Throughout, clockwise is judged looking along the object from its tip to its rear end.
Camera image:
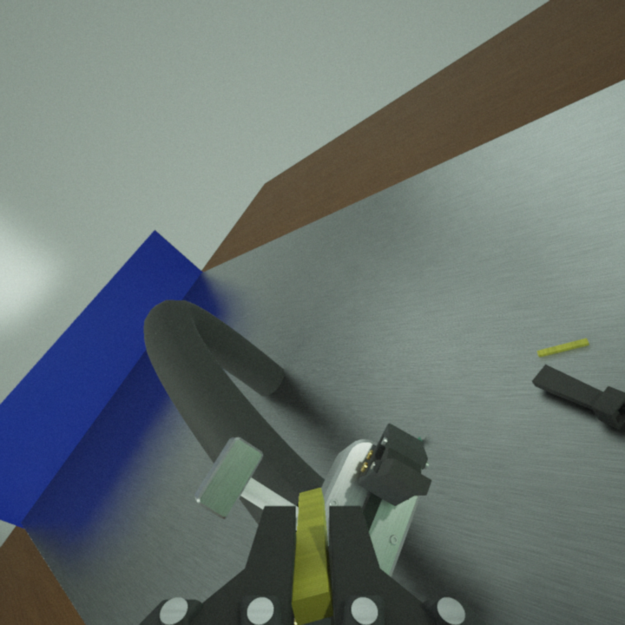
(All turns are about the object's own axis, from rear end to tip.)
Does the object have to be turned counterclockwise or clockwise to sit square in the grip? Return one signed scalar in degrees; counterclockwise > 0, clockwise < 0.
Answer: 14
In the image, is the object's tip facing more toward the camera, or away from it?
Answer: away
